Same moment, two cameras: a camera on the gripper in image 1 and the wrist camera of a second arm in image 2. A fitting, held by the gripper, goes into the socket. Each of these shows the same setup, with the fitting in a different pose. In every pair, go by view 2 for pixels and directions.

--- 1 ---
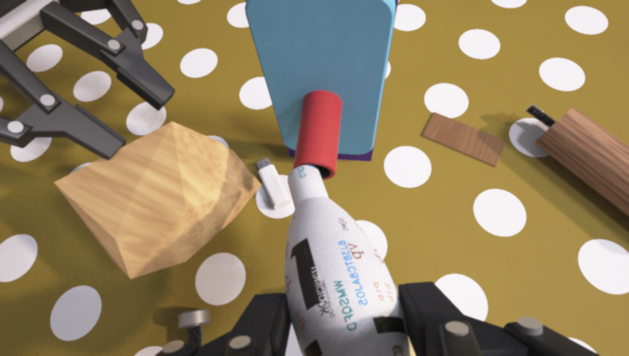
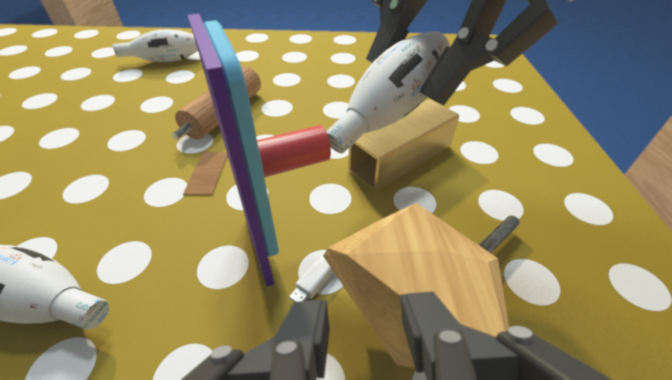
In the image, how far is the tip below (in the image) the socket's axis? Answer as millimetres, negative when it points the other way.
+1.5

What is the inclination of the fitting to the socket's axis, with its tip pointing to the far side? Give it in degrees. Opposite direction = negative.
-6.9
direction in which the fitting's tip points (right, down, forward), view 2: [-0.67, 0.68, -0.29]

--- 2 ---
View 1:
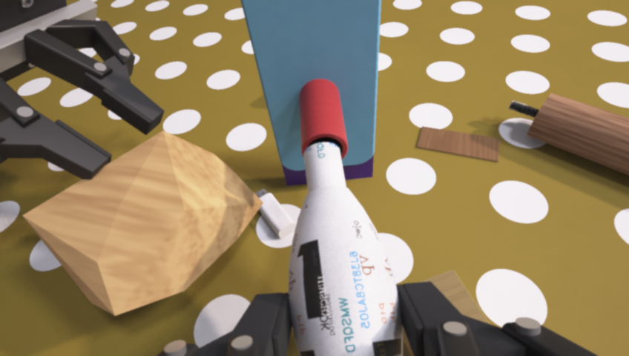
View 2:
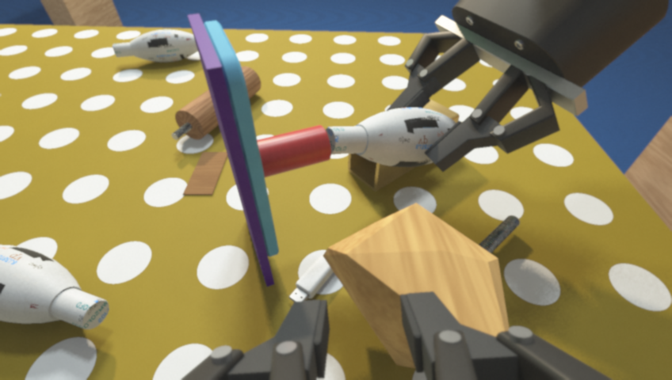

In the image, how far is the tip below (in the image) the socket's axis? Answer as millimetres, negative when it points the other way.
-0.3

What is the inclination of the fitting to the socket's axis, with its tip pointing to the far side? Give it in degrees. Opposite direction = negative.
-11.4
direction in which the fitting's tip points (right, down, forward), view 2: [-0.87, 0.11, -0.48]

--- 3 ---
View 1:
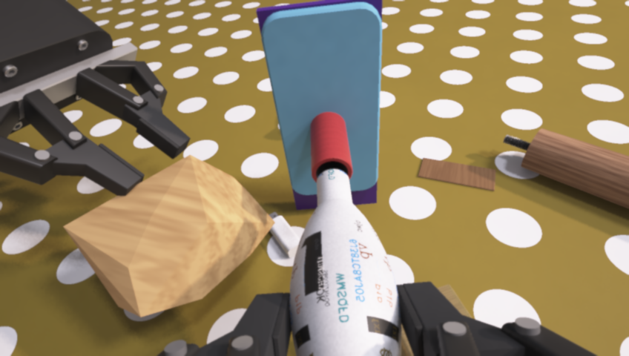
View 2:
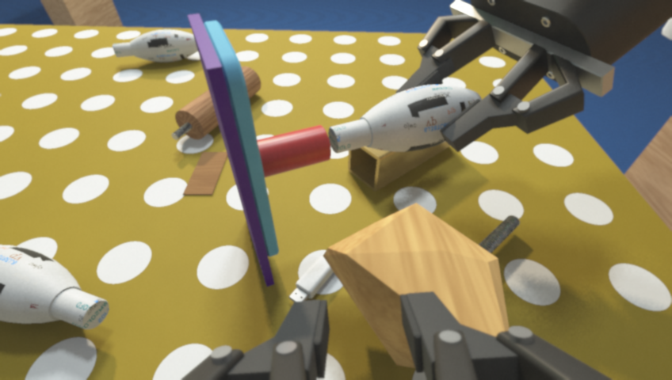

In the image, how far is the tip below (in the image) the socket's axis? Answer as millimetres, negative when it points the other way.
0.0

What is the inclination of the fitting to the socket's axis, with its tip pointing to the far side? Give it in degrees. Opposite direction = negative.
0.0
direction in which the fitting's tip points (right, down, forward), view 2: [-0.92, 0.28, -0.28]

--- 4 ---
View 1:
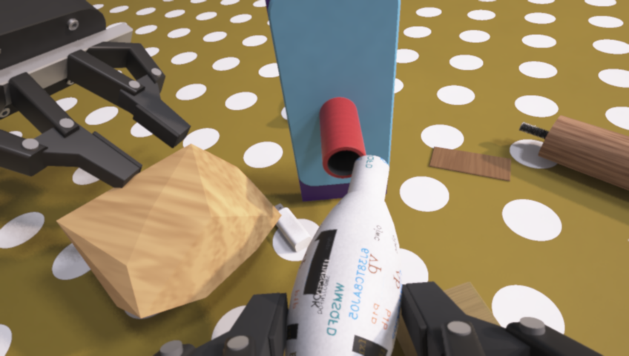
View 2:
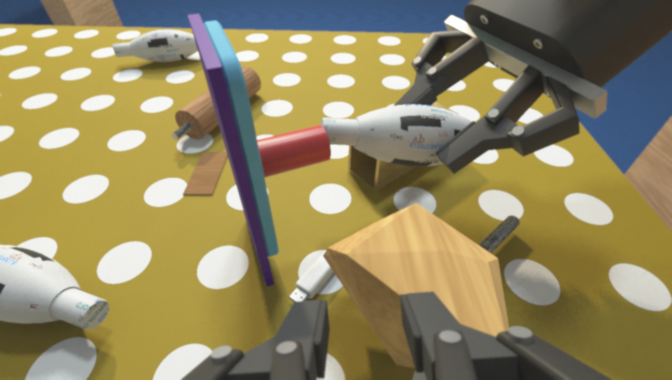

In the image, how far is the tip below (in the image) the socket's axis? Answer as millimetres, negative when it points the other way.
-5.9

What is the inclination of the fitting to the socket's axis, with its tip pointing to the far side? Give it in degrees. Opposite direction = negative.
+8.6
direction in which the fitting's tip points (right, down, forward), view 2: [-0.98, -0.02, -0.18]

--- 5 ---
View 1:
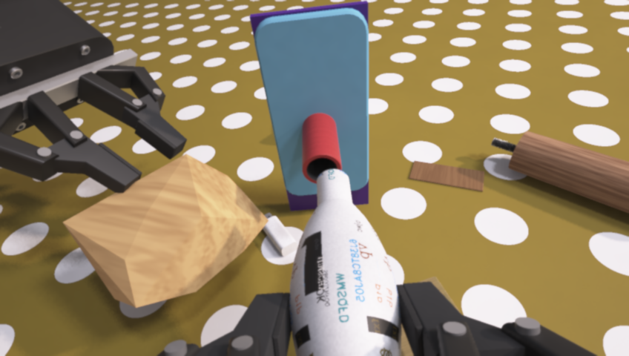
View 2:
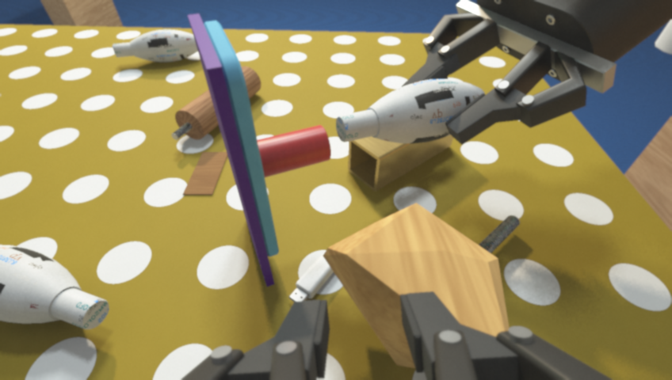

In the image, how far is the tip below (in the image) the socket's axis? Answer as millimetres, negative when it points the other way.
-4.4

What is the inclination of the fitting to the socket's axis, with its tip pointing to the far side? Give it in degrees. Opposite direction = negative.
-0.9
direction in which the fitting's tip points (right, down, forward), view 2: [-0.92, 0.25, -0.30]
